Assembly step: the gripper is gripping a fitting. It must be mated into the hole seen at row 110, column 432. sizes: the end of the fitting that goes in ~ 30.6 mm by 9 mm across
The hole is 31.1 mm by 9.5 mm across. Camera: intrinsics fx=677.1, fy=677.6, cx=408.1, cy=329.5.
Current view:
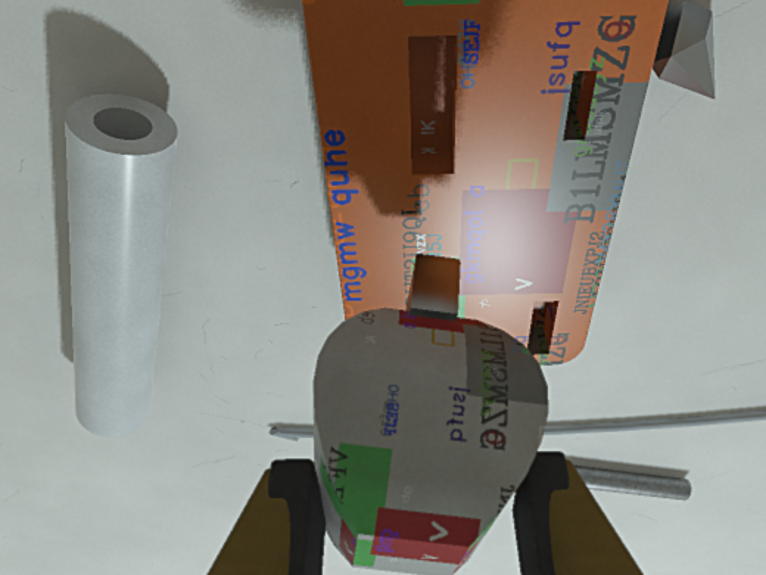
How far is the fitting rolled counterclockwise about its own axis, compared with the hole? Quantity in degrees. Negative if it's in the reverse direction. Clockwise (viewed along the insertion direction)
-8
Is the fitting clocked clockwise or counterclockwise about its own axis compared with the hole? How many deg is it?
clockwise, 8 degrees
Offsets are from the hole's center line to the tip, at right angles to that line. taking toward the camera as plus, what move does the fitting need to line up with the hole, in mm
+31 mm
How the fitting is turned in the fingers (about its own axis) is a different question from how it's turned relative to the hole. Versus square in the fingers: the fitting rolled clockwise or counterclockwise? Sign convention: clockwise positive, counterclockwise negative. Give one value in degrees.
8
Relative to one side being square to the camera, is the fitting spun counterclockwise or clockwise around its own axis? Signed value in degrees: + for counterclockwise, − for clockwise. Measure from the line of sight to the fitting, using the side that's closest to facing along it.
-5
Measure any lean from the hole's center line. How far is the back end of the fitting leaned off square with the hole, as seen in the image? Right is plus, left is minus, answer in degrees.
-5°
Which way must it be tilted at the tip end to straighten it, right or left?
left
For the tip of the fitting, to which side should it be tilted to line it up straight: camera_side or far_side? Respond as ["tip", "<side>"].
["tip", "far_side"]
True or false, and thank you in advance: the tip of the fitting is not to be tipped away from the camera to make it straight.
False
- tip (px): (428, 299)
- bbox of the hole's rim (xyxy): [408, 35, 457, 175]
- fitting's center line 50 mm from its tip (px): (409, 526)
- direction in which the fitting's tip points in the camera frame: [0.08, -0.82, 0.56]
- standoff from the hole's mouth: 24 mm
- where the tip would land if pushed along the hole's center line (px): (425, 229)
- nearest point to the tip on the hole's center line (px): (436, 177)
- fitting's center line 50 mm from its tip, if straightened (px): (435, 508)
